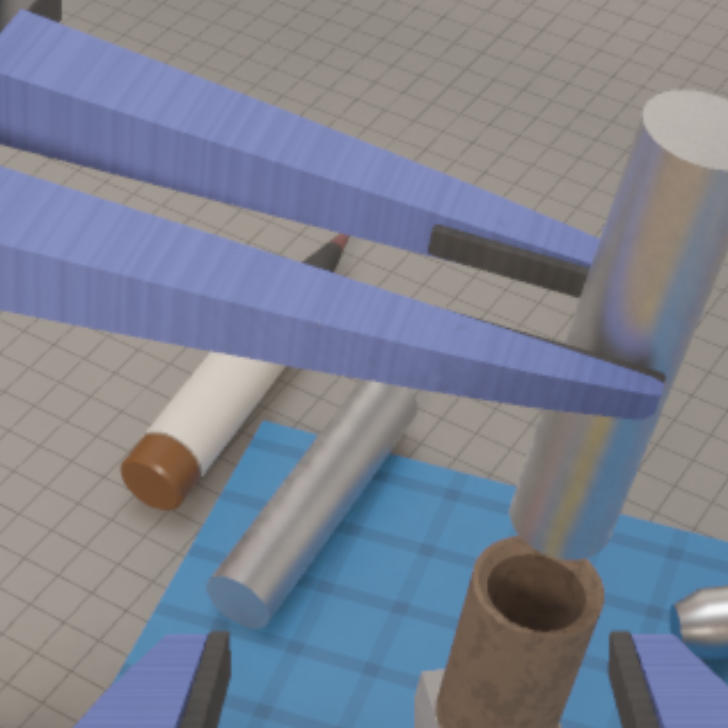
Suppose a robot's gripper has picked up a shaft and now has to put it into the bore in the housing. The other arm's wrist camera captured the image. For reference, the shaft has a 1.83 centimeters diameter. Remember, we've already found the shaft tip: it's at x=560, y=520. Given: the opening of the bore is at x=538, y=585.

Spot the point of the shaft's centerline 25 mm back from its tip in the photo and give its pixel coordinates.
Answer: x=599, y=417
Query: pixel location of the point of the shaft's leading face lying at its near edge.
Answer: x=549, y=555
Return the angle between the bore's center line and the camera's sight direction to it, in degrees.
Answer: 43
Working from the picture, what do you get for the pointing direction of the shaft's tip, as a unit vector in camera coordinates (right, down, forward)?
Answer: [-0.19, 0.63, 0.75]
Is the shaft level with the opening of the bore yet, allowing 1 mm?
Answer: no
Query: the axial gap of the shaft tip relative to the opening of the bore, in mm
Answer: 26
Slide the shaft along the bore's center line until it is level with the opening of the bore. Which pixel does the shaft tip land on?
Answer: x=529, y=615
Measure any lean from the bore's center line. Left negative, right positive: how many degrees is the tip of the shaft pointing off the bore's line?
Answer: -2°
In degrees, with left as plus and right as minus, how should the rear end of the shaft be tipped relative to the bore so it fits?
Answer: +2°
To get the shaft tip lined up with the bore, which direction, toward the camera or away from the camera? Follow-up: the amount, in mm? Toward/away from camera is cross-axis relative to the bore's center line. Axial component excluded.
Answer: 8 mm away
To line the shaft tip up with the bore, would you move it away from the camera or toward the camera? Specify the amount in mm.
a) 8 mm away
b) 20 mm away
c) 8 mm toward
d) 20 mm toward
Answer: a
